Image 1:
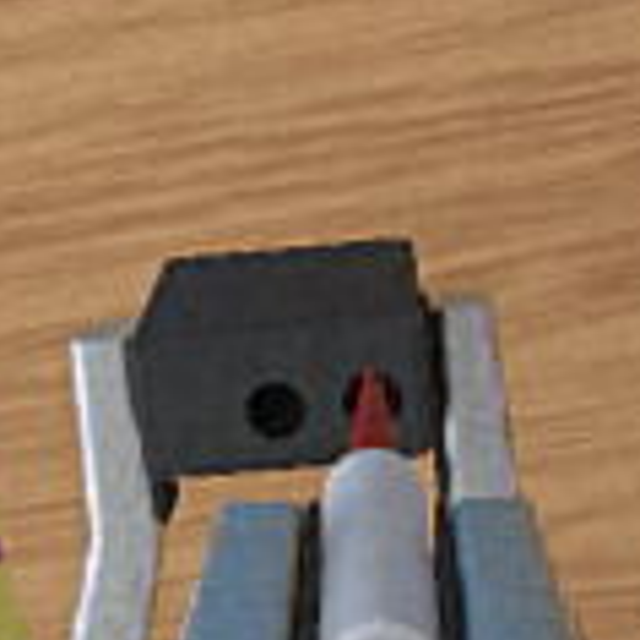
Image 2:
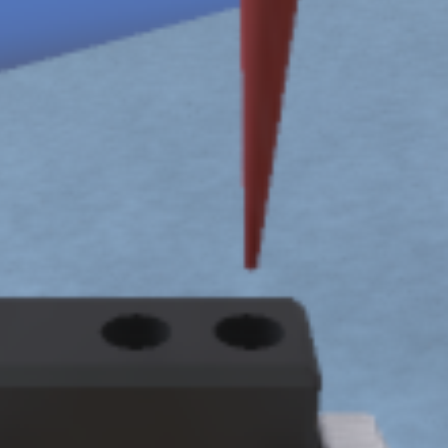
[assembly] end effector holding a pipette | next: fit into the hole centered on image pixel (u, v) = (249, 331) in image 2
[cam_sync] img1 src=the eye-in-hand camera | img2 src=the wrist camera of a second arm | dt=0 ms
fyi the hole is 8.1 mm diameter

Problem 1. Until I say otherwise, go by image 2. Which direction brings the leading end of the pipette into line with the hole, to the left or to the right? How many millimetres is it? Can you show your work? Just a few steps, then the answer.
Tip at (251, 267), hole at (249, 331)
Gap along the axis ≈ 5.1 mm
Pushed straight in, it lands at (248, 306)
Its miss has a component of 1.9 px to the left
Scale that way ≈ 8.66 px/mm
Offset = 1.9 / 8.66 = 0.2 mm
=> 0.2 mm right
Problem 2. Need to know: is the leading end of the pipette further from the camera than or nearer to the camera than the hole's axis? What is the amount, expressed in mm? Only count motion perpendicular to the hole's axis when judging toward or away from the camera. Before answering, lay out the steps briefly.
Image 2: tip at (251, 267), hole at (249, 331)
Image 1: tip at (371, 370), hole at (372, 402)
Let g be the gap along the axis, d the offset away from image 2's camera, and s the offset to the right in image 2
s ≈ -0.2 mm
In image 2 it looks 7.4 mm out along the axis: 0.87 g + 0.49 d = 7.4
In image 1 it looks -3.9 mm out along the axis: 0.33 g - 0.94 d + 0.01 s = -3.9
Solving: g = 5.2 mm, d = 6.0 mm
=> 6.0 mm further
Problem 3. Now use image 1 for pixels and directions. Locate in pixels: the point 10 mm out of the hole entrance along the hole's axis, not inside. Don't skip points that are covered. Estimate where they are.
(373, 428)
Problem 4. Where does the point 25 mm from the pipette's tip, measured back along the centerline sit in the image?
(373, 440)
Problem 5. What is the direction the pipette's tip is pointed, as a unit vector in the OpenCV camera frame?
[-0.05, -0.45, 0.89]
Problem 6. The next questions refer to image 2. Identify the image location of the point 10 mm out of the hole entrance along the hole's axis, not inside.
(254, 250)
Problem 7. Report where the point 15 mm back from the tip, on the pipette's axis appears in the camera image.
(259, 140)
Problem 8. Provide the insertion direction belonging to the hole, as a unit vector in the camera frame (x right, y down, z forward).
[0.00, 0.80, 0.60]
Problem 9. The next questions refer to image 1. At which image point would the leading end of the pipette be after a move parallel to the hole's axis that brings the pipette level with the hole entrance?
(371, 358)
